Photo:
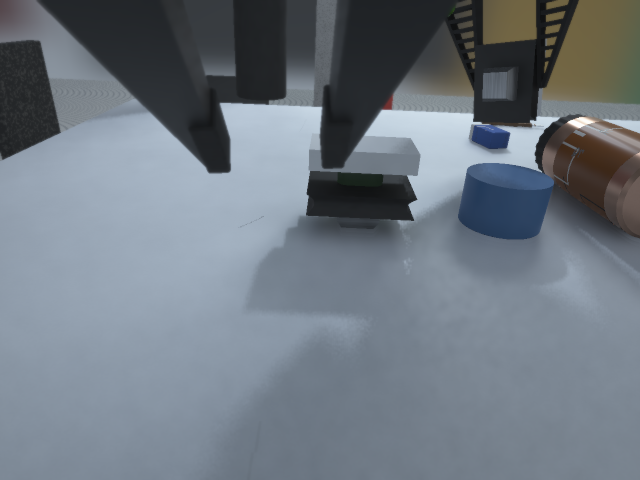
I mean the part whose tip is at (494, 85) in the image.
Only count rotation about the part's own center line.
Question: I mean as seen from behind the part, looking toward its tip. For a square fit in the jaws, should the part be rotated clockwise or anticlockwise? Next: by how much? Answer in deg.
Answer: 4° clockwise
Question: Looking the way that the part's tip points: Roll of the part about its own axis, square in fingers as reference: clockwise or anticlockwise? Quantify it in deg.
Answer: 4° anticlockwise
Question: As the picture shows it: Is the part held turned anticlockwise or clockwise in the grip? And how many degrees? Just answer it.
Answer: 4° clockwise
